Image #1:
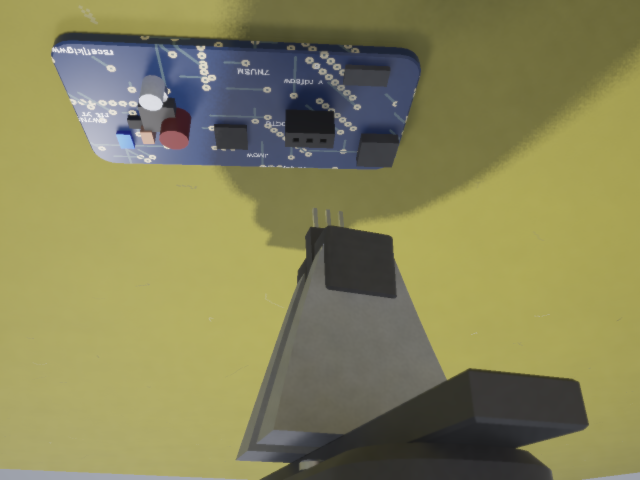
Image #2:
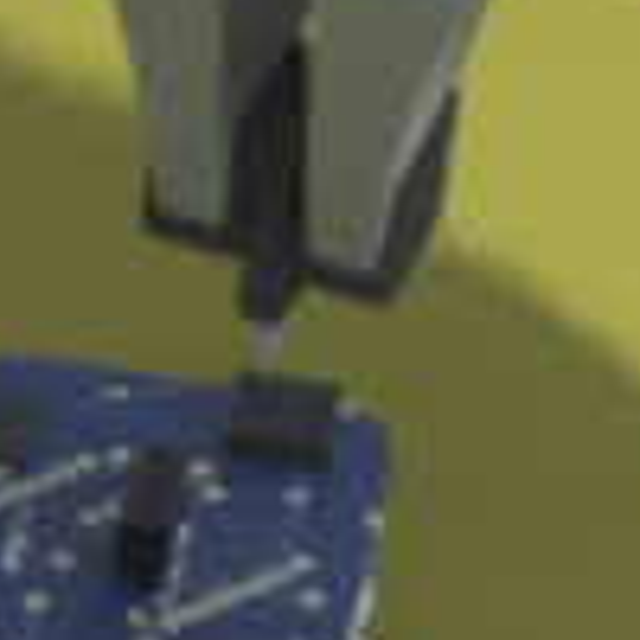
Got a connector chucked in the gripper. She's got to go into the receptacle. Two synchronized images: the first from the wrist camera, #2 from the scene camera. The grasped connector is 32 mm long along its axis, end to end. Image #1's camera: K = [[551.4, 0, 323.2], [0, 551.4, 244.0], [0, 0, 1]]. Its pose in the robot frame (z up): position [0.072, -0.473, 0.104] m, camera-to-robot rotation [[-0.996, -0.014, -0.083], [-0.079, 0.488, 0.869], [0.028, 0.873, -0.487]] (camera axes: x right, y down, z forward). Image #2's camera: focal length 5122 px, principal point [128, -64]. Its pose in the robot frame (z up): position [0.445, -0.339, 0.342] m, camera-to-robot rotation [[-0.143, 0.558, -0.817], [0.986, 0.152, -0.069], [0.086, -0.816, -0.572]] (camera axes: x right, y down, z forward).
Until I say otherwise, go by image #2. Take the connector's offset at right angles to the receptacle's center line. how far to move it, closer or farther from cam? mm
closer, 4 mm

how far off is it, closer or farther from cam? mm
farther, 4 mm

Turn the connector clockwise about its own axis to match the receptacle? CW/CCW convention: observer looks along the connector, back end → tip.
no

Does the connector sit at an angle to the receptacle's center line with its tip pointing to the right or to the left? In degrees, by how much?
1° right

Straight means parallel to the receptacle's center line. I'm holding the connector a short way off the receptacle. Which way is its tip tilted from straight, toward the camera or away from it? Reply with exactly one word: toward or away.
toward

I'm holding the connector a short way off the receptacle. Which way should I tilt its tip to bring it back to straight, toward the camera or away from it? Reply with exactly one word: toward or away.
away
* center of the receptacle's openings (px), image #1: [309, 140]
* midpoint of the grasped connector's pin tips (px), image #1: [327, 210]
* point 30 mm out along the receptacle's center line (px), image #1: [311, 242]
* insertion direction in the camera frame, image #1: [-0.03, -0.87, 0.49]
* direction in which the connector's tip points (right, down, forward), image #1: [-0.06, -0.86, 0.50]
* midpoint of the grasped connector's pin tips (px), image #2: [271, 347]
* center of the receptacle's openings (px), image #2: [155, 483]
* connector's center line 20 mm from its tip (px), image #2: [289, 180]
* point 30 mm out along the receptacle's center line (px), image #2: [183, 244]
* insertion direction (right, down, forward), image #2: [-0.09, 0.82, 0.57]
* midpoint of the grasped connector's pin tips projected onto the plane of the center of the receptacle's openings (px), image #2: [255, 466]
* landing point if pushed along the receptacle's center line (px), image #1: [325, 163]
